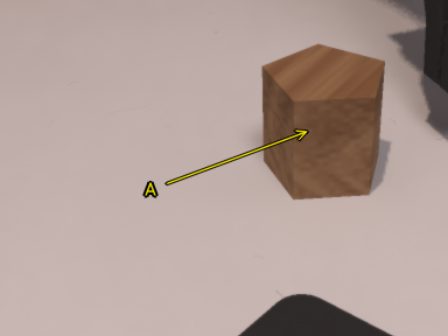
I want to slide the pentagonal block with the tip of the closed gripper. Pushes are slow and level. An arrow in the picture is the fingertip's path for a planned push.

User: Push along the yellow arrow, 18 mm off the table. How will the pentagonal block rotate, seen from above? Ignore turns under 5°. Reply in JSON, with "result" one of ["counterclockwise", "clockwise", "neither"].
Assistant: {"result": "neither"}
